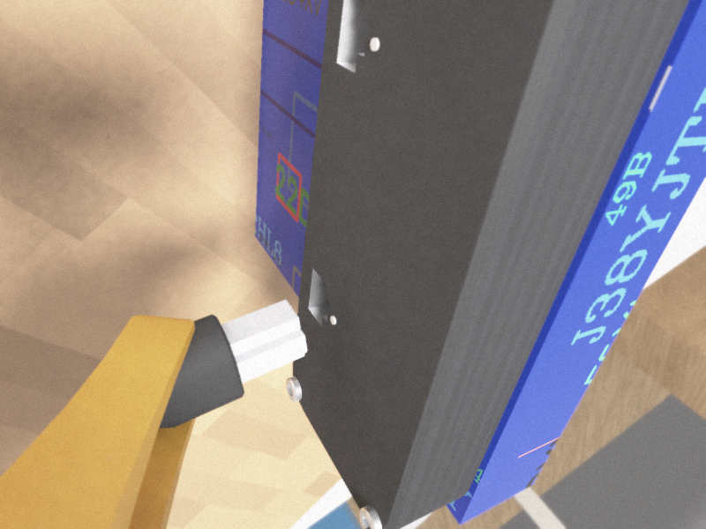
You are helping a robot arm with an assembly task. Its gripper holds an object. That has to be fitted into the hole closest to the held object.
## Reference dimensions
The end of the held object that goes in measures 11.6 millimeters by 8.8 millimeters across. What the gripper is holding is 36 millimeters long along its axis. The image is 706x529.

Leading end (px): x=296, y=327
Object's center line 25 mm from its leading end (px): x=181, y=374
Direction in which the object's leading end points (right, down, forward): [0.87, -0.33, 0.36]
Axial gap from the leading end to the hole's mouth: 9 mm
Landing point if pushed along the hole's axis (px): x=333, y=318
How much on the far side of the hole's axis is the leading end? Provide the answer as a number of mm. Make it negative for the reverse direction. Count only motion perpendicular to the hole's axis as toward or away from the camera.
-6
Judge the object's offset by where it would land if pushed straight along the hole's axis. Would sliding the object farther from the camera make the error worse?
No
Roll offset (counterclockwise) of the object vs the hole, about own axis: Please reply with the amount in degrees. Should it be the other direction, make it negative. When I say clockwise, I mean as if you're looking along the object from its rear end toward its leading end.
2
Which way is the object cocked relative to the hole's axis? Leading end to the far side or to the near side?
Near side
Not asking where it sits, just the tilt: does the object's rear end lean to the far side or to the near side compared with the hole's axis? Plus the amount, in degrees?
Far side, 8 deg
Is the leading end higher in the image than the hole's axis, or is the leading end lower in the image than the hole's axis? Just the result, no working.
Lower
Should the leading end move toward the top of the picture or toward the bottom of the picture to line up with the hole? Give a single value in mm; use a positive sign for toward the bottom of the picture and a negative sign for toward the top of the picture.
-6
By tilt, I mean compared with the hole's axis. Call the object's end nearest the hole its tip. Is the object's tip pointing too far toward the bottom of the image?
No
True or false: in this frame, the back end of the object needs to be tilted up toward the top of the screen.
True
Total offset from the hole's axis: 8 mm
